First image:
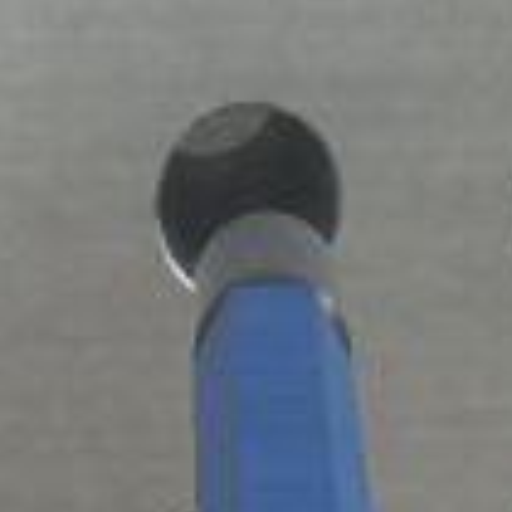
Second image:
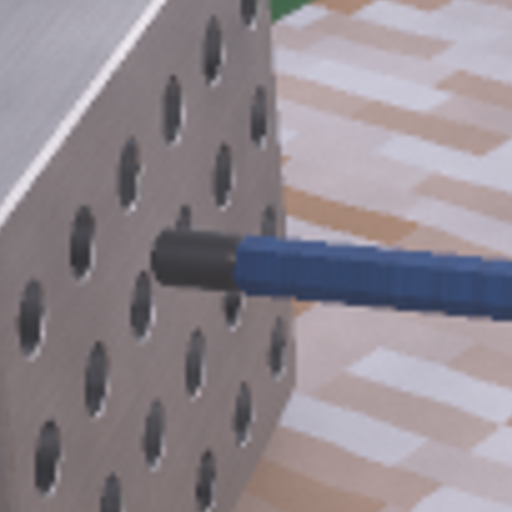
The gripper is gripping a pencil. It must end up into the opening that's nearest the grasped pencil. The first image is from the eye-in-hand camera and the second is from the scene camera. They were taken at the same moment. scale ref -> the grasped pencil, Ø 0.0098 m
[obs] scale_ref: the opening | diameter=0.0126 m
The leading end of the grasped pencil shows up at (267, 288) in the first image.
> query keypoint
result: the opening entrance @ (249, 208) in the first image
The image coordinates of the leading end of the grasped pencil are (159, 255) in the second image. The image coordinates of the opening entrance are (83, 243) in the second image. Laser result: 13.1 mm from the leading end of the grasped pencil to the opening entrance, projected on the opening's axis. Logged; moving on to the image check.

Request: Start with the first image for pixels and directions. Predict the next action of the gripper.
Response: Swing the pencil's back end 4° to the right, pivoting on its leading end. Move the pencil 1 mm toward the viewer. Then push it straight in.
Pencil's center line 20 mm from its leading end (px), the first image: (274, 388)
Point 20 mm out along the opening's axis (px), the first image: (279, 297)
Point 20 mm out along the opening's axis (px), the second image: (198, 250)
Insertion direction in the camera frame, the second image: [-0.97, -0.05, 0.23]
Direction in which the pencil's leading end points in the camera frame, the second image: [-0.95, -0.08, 0.30]
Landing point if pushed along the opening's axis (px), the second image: (84, 251)
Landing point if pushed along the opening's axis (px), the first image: (248, 230)
